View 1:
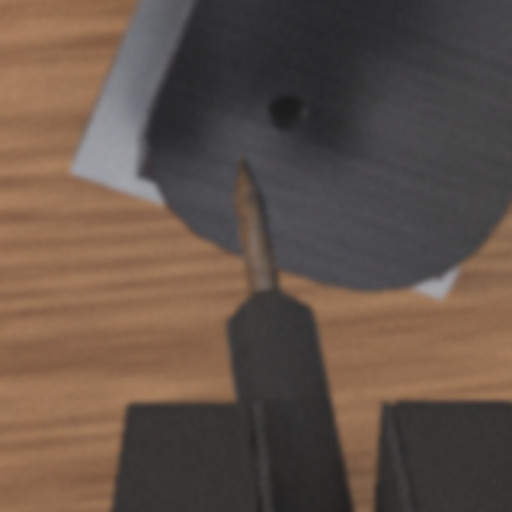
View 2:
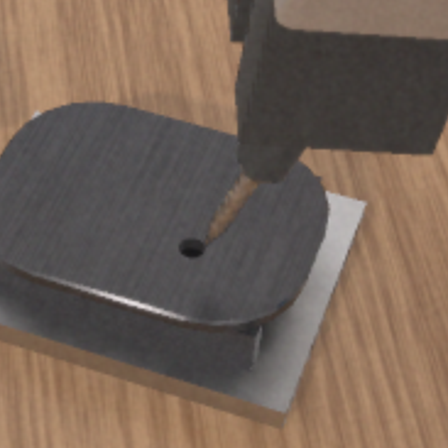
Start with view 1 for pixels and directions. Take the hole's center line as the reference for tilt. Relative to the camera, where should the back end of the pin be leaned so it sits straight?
Toward the camera
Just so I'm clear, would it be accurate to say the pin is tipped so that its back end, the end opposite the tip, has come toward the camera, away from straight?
No
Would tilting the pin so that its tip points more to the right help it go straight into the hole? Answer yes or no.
yes
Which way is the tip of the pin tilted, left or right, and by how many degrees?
Left, 2 degrees
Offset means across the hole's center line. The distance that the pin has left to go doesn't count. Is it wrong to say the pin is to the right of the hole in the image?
Yes
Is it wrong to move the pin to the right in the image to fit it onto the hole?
No
